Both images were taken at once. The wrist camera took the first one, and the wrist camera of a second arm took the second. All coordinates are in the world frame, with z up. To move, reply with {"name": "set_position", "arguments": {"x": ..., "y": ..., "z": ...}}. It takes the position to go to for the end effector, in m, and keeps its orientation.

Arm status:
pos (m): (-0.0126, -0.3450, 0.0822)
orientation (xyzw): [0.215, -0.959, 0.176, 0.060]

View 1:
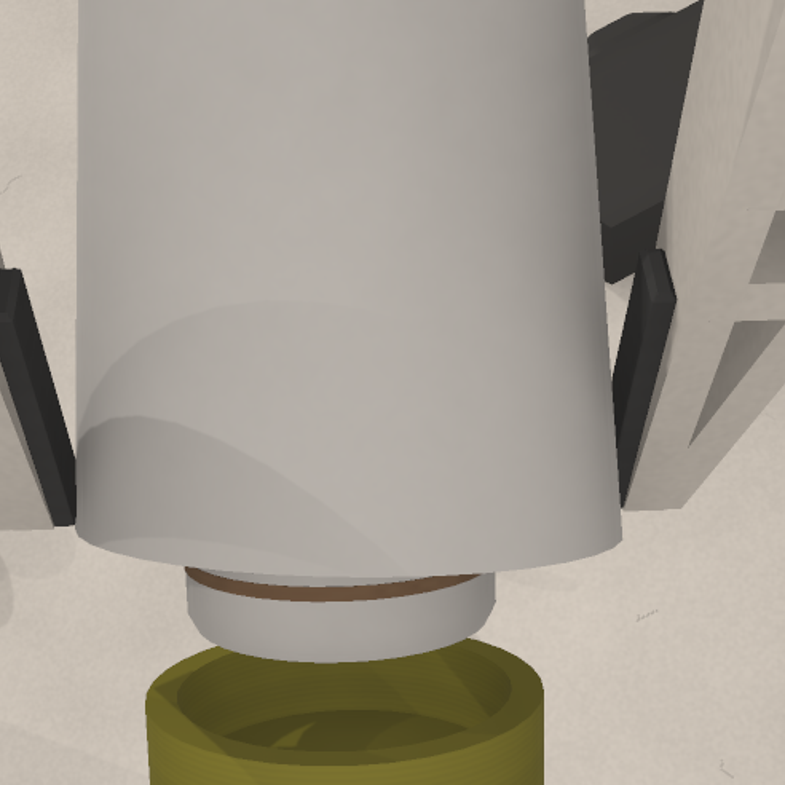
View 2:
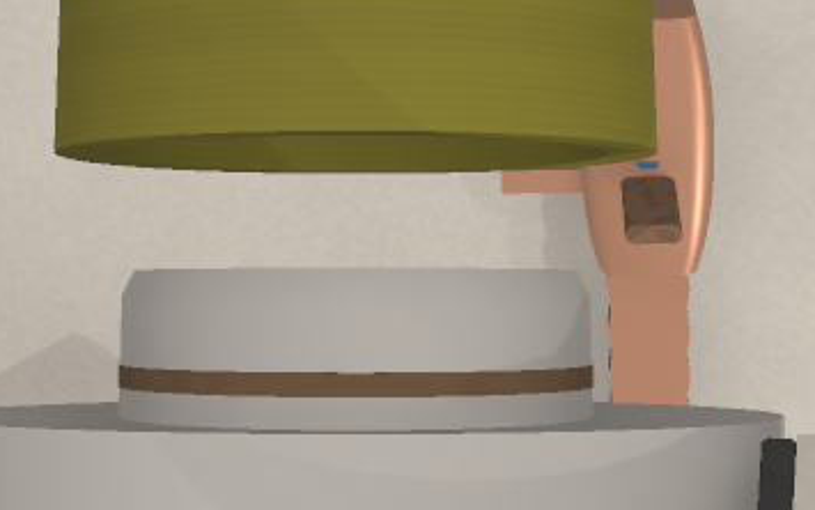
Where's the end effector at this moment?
(-0.0126, -0.3450, 0.0822)
